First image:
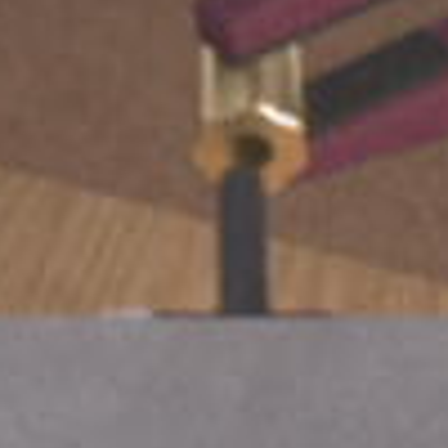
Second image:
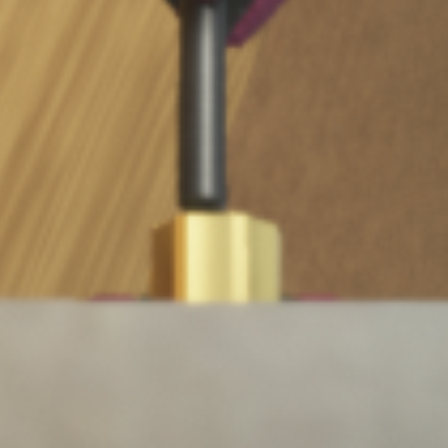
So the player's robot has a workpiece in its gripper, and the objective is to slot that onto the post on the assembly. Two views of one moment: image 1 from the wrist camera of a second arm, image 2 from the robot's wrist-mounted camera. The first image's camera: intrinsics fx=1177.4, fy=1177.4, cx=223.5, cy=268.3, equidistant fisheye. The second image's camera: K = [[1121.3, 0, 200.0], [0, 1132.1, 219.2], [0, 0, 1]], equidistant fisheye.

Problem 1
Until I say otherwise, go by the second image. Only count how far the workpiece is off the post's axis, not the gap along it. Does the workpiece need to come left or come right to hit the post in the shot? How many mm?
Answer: Left, 2 mm

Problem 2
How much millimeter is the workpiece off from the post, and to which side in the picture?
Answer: 2 mm to the right

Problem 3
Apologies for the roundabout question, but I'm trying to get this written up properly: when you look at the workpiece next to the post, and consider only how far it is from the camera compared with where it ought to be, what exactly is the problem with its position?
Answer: It's too close to the camera
